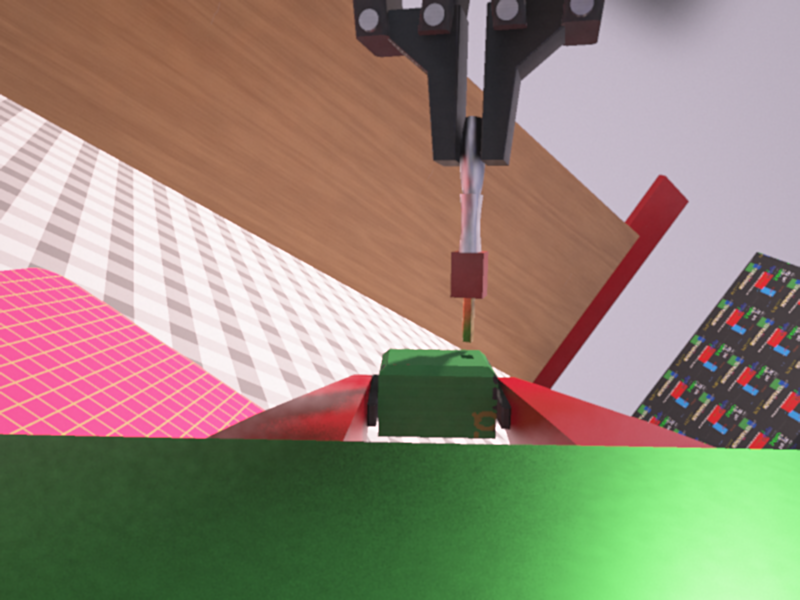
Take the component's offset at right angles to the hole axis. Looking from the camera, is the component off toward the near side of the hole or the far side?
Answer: Far side
